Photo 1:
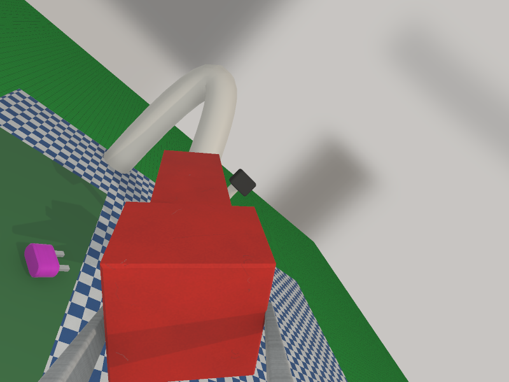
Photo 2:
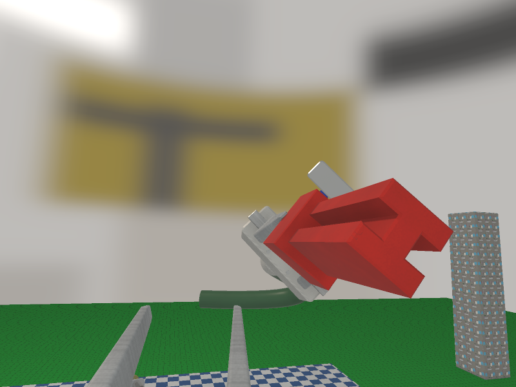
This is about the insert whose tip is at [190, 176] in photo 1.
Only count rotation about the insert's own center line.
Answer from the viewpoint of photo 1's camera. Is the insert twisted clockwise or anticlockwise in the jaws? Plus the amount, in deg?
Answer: clockwise, 7°
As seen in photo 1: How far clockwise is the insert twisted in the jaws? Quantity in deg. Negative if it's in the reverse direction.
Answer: 7
